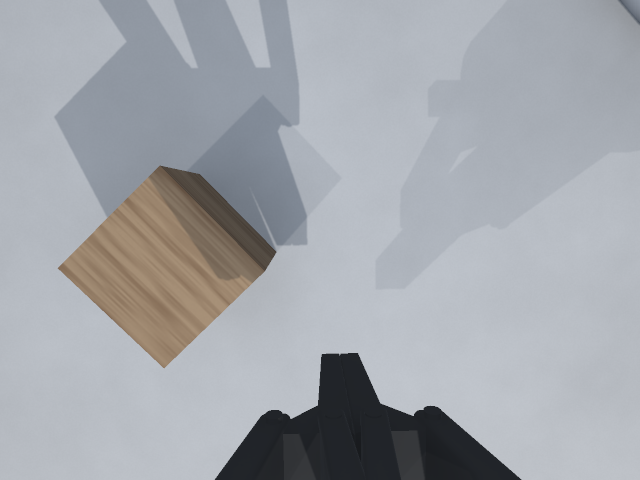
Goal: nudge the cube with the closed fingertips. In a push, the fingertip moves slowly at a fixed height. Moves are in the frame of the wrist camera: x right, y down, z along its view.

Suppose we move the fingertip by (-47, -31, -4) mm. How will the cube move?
It slides along with almost no turn.
